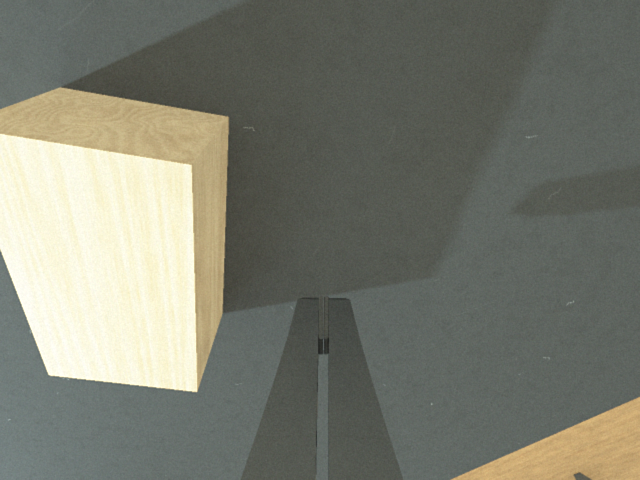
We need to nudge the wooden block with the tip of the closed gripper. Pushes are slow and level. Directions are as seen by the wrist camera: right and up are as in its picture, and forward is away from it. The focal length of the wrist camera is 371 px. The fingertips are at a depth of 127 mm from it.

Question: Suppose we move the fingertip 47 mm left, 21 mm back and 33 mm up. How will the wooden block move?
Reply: It slides, and turns counterclockwise by about 20° (seen from above).

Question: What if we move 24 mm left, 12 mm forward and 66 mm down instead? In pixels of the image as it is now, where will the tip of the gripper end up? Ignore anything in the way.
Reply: [258, 477]

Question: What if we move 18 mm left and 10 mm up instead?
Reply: [270, 276]
